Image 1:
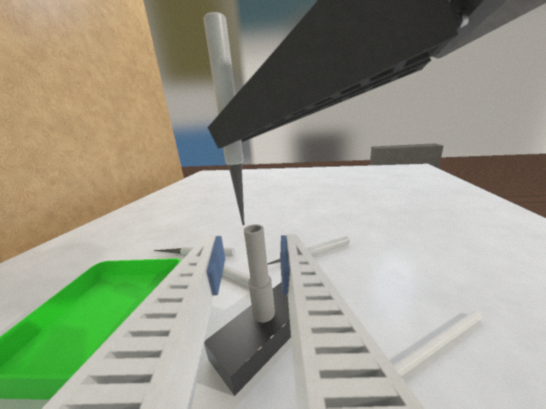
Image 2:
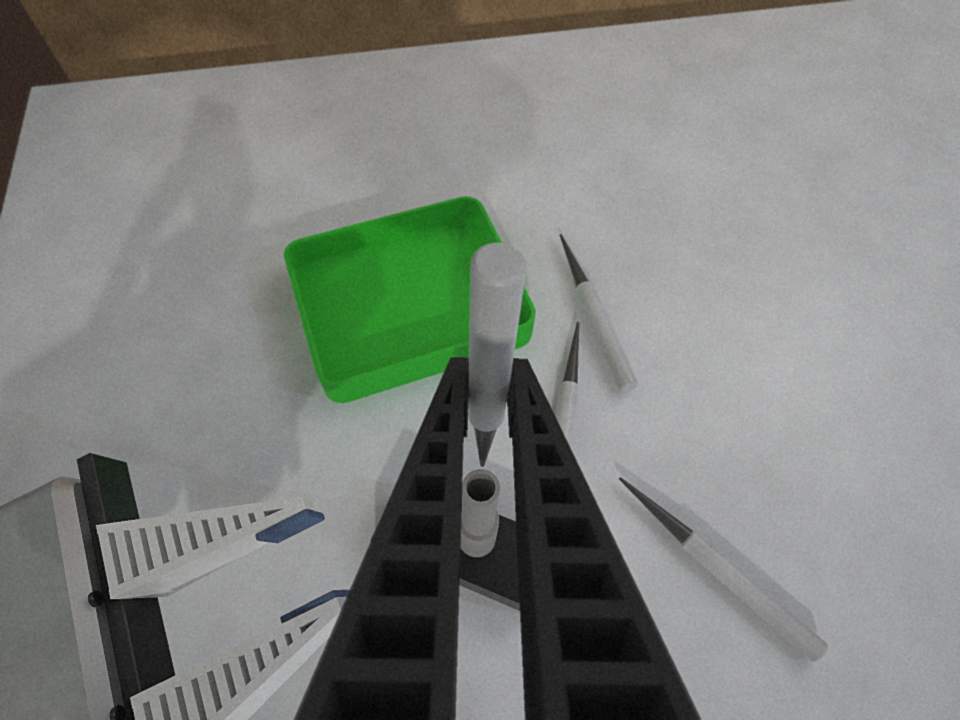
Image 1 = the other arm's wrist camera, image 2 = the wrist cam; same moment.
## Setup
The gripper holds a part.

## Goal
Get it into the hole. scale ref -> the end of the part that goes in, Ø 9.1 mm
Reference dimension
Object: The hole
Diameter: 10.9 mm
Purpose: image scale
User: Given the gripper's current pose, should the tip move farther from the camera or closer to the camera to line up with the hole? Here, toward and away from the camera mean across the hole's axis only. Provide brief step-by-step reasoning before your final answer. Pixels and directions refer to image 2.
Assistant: Image 2: tip at [482, 464], hole at [480, 487]
Image 1: tip at [243, 225], hole at [253, 228]
Let g be the gap along the axis, d the offset away from image 2's camera, and s the offset to the right in image 2
s ≈ -0.1 mm
In image 2 it looks 8.4 mm out along the axis: 0.31 g + 0.95 d = 8.4
In image 1 it looks 3.5 mm out along the axis: 0.89 g + 0.27 d + 0.37 s = 3.5
Solving: g = 1.4 mm, d = 8.4 mm
=> Closer
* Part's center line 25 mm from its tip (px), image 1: [238, 191]
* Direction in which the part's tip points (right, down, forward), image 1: [0.08, 0.93, 0.36]
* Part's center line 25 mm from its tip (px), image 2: [484, 439]
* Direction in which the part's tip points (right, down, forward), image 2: [-0.02, 0.50, 0.87]
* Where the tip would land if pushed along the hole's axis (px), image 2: [482, 466]
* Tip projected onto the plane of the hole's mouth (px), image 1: [243, 226]

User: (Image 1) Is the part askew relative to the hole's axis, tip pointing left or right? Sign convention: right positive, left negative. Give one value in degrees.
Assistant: 0

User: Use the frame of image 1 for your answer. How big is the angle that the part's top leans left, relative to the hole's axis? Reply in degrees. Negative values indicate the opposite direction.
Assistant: 0

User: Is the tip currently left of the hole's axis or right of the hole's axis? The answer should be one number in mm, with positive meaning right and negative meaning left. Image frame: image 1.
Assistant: -6.7

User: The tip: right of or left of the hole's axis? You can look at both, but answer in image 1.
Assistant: Left
